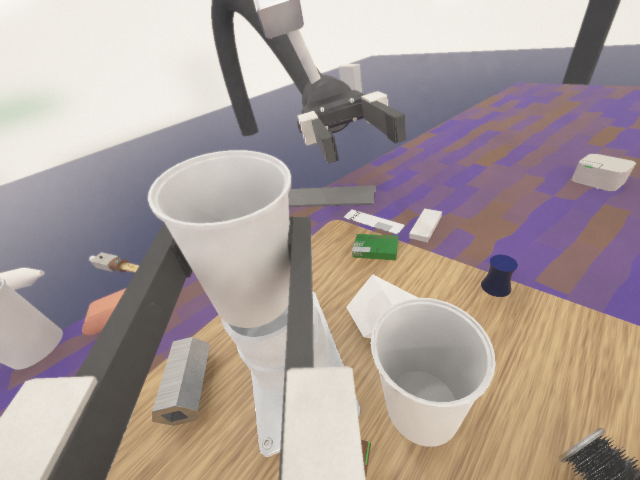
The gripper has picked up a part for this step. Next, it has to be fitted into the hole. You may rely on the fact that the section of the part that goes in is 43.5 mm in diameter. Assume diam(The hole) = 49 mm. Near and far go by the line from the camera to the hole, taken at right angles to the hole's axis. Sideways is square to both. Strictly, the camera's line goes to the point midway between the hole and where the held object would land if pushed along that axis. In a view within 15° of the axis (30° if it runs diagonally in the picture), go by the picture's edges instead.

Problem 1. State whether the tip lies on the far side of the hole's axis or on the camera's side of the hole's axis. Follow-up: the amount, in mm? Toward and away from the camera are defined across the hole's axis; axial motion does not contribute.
3.0 mm to the camera's side
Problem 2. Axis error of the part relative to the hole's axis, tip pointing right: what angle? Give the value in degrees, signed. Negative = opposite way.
-7
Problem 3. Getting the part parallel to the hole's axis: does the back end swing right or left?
Left
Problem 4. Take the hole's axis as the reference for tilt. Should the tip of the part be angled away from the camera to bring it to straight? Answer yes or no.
no
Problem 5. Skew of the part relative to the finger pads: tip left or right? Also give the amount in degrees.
0°
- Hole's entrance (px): [265, 300]
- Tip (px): [254, 293]
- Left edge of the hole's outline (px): [227, 321]
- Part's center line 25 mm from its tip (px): [246, 264]
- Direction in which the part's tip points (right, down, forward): [0.01, 0.73, 0.69]
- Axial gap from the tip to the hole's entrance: 12.7 mm
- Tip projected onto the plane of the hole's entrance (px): [261, 306]
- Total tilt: 11°
